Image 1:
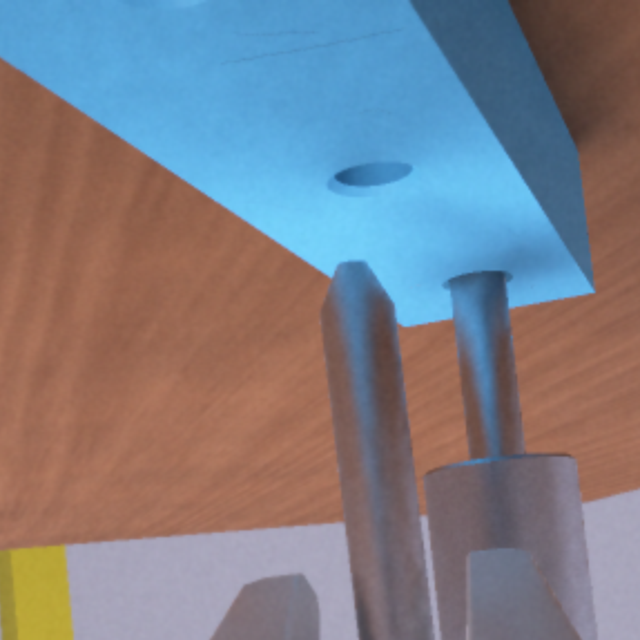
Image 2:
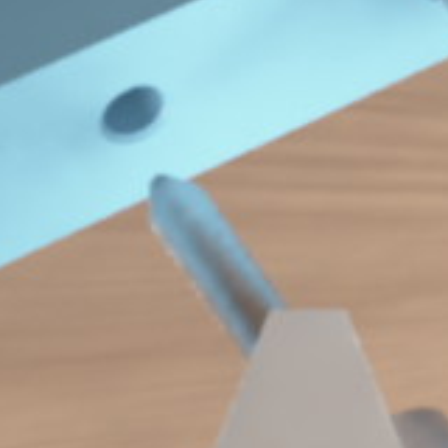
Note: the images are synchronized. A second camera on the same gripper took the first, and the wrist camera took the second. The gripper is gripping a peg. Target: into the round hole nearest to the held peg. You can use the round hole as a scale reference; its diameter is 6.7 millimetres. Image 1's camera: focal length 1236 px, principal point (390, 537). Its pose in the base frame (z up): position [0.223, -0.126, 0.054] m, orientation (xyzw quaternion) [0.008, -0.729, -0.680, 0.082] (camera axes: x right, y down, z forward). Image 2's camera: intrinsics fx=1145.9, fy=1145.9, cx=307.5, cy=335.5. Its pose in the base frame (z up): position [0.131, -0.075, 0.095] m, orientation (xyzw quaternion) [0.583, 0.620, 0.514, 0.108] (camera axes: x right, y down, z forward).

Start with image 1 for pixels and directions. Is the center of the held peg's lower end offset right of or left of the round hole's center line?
Left

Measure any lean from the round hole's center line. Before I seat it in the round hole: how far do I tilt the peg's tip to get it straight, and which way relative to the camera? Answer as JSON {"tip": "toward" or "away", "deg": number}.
{"tip": "away", "deg": 5}

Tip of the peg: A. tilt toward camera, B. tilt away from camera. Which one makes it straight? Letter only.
B
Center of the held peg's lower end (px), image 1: (351, 263)
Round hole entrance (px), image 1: (374, 180)
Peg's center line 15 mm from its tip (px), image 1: (373, 443)
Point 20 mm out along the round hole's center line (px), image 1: (400, 415)
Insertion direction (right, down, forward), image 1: [-0.11, -0.99, 0.06]
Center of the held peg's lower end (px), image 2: (158, 182)
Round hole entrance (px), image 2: (136, 115)
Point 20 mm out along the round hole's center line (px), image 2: (221, 259)
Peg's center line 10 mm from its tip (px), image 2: (208, 251)
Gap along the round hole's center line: 7.0 mm
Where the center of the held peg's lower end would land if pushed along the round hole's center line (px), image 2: (131, 134)
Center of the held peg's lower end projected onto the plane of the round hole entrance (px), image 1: (342, 182)

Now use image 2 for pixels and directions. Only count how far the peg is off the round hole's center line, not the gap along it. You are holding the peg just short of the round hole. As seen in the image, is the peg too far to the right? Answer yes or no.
No

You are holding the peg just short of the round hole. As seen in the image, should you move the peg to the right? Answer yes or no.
Yes
